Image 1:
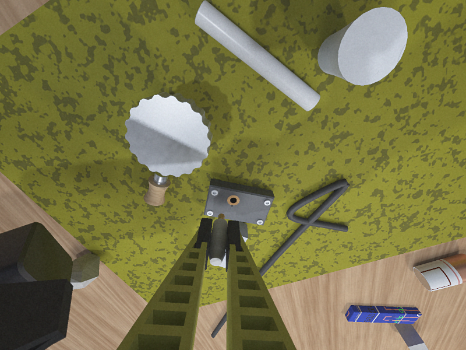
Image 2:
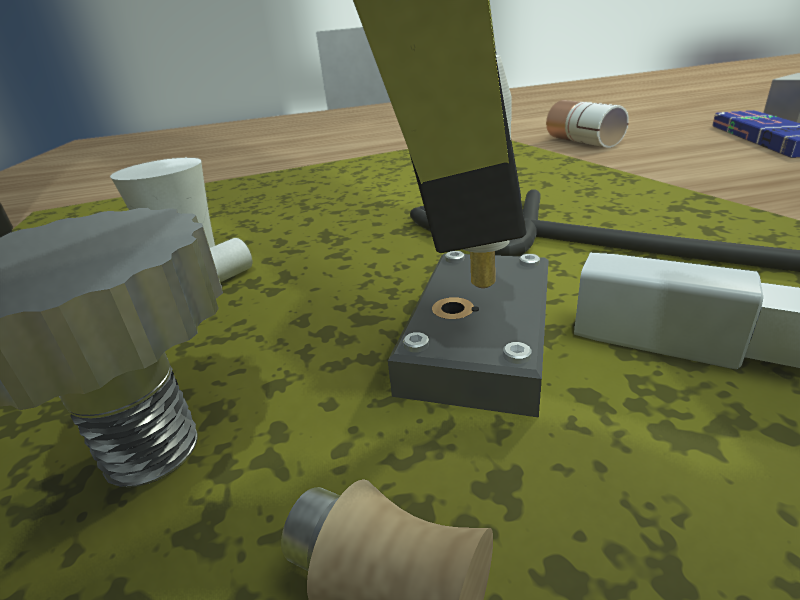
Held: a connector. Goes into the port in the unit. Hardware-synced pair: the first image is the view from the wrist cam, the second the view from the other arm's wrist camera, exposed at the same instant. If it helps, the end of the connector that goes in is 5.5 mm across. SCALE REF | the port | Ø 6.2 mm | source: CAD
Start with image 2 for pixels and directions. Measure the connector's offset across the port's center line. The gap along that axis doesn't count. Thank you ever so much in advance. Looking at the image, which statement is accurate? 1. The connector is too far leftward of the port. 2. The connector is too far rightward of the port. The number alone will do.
2
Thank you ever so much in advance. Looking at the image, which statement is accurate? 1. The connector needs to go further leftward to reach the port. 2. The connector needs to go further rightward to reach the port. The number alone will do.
1
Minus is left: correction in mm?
-7.5 mm
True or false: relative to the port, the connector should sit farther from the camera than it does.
True
